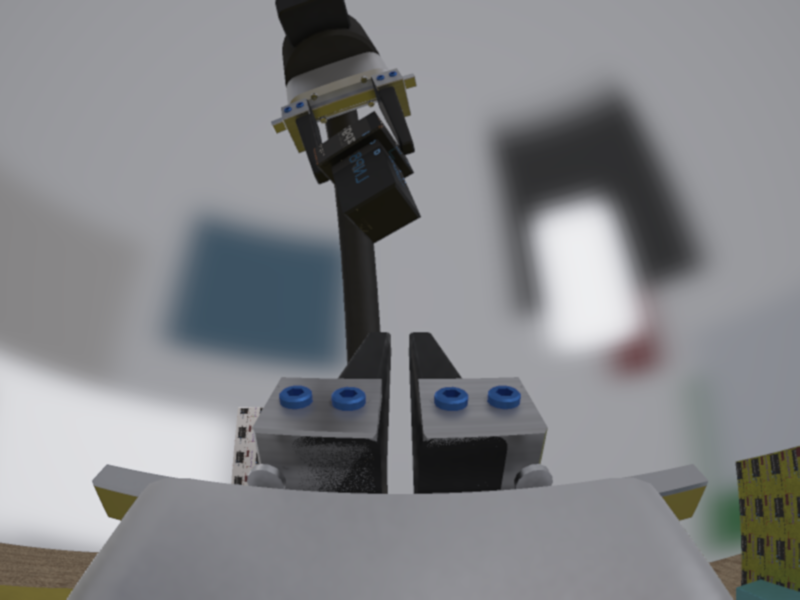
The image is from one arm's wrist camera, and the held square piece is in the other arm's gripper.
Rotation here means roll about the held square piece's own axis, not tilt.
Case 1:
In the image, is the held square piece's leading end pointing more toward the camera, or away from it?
toward
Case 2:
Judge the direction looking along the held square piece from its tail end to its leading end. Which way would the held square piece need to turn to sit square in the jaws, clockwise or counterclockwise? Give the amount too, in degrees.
16 degrees counterclockwise
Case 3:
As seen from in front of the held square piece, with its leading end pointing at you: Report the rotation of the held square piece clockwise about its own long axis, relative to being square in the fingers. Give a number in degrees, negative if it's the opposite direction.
-16
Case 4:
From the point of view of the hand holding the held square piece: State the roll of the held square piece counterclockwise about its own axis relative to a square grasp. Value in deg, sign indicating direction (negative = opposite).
-16
